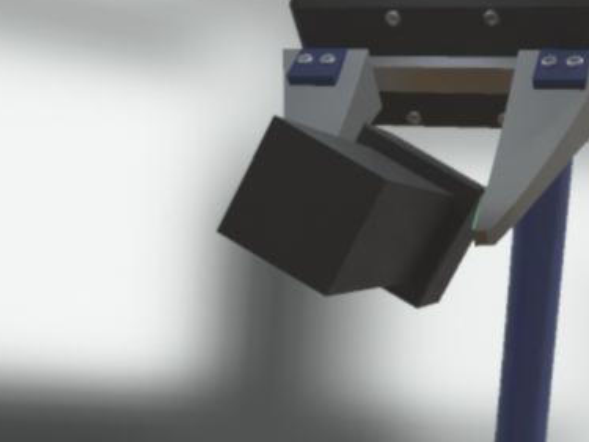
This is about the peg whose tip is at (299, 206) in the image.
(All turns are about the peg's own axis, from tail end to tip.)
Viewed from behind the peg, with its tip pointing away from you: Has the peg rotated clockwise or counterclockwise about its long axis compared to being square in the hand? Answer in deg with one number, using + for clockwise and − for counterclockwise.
-27
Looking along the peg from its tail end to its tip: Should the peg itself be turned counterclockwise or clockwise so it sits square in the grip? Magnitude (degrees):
Clockwise, 27 degrees
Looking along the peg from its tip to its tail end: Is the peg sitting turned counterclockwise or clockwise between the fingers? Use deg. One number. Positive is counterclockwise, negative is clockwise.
-27
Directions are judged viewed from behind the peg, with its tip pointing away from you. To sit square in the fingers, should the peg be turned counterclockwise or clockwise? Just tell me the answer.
Clockwise
